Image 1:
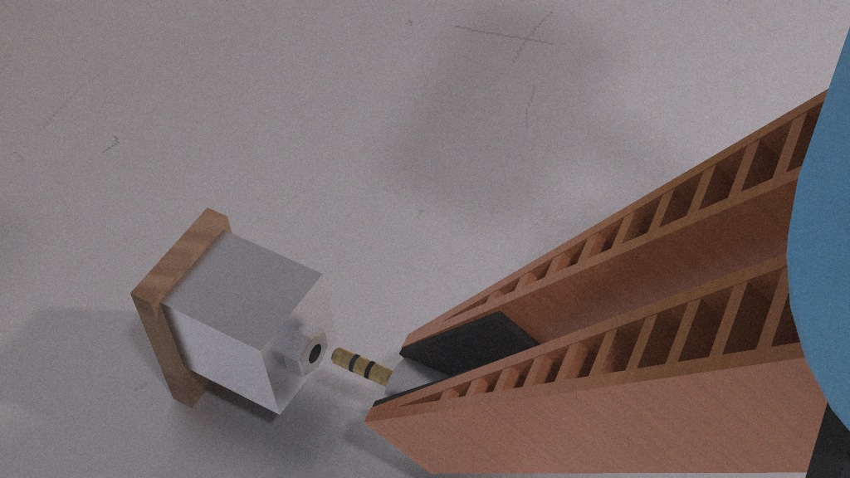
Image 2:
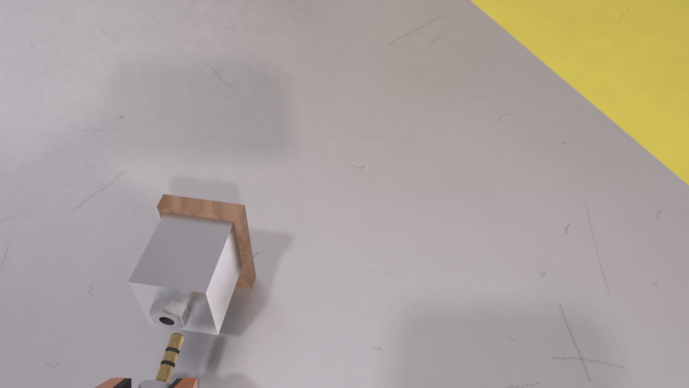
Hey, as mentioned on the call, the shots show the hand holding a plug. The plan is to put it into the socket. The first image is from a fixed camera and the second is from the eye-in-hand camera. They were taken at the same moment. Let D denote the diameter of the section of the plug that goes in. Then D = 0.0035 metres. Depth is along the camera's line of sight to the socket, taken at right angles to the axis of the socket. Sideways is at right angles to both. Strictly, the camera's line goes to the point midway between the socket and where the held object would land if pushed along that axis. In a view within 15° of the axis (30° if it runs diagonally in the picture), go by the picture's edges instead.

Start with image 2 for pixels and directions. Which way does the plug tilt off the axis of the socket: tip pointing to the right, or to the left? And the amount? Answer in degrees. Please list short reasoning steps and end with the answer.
Tip at (178, 335)
10 mm back along its center line: (165, 372)
If it were straight, that would be at (163, 371)
The difference has a component of 2.1 px to the right
At about 4.09 px/mm, that's 2.1 / 4.09 = 0.5 mm
Its back end leans asin(0.5 / 10) = 3° that way, so its tip points to the left
So: Left, 3 deg
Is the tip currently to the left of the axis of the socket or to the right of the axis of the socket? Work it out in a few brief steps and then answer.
Tip at (178, 335), socket at (166, 320)
Gap along the axis ≈ 2.0 mm
Pushed straight in, it lands at (180, 328)
Its miss has a component of 15.8 px to the right
Scale that way ≈ 3.88 px/mm
Offset = 15.8 / 3.88 = 4.1 mm
So: Right
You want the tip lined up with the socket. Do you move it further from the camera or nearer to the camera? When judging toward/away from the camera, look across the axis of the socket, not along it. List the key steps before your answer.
Image 2: tip at (178, 335), socket at (166, 320)
Image 1: tip at (334, 354), socket at (314, 353)
Let g be the gap along the axis, d the offset away from image 2's camera, and s the offset to the right in image 2
s ≈ 4.1 mm
In image 2 it looks 2.4 mm out along the axis: 0.91 g + 0.42 d - 0.01 s = 2.4
In image 1 it looks -1.5 mm across the axis (down is positive): 0.76 d - 0.65 s = -1.5
Solving: g = 2.0 mm, d = 1.5 mm
So: Nearer
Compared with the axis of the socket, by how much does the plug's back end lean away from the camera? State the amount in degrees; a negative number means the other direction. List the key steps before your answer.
If it were straight, the plug would be seen about 66° from end-on
It's seen about 67° from end-on
Its back end leans 67 - 66 = 1° further from the camera, so its tip points nearer to the camera
So: +1
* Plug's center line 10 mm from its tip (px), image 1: (379, 374)
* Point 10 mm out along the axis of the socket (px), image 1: (358, 374)
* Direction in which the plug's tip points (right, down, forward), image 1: [-0.87, -0.35, 0.35]
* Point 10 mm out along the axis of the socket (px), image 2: (151, 356)
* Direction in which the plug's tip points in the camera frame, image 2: [0.10, -0.74, 0.66]
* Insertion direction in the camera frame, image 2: [0.14, -0.71, 0.69]
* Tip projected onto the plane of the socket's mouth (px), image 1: (326, 350)
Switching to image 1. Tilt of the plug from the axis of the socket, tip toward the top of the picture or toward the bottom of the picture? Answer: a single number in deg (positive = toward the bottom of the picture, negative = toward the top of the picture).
+1
